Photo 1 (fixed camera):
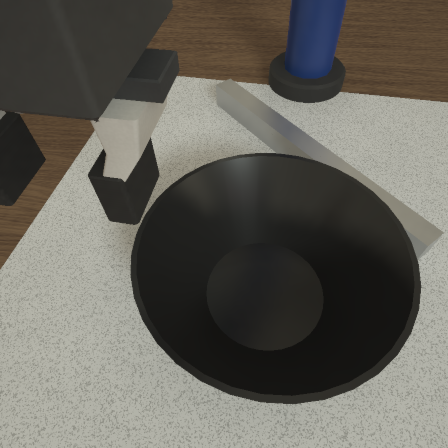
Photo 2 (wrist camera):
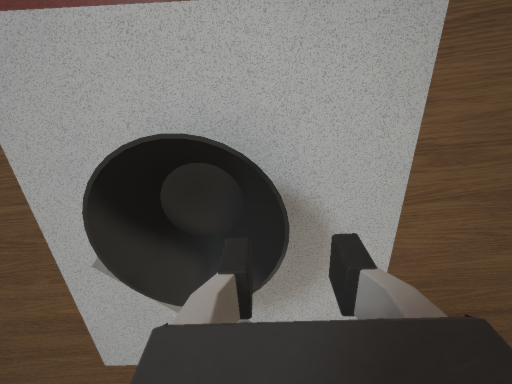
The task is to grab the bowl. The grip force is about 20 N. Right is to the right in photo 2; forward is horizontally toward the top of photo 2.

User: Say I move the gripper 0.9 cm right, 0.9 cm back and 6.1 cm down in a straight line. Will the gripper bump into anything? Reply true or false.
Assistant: false
